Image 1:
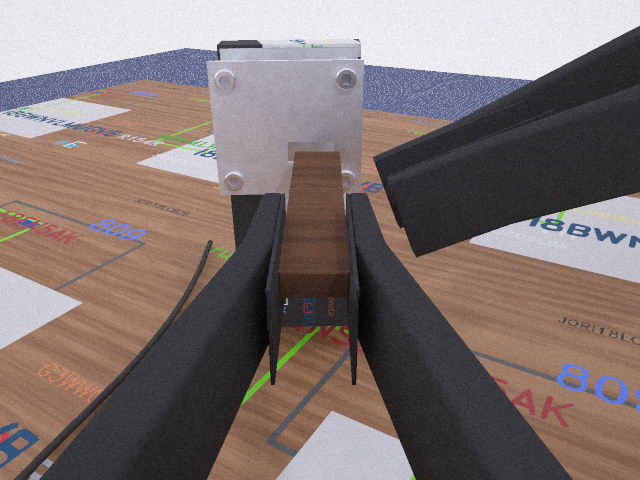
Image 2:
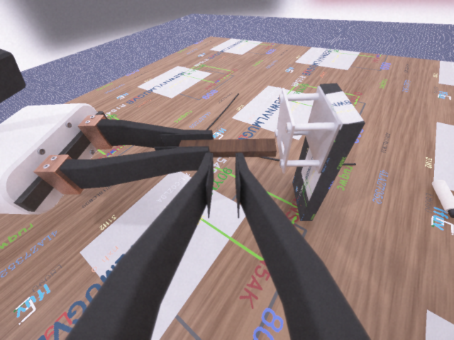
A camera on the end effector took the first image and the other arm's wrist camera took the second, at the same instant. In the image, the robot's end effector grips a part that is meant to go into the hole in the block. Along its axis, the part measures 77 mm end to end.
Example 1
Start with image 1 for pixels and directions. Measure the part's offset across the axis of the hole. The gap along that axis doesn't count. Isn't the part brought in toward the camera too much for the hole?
No

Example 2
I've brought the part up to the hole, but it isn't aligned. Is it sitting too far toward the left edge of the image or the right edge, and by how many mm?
The right edge, 2.1 mm

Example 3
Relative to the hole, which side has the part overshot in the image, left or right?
Right

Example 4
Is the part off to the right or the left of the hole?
It's off to the right.
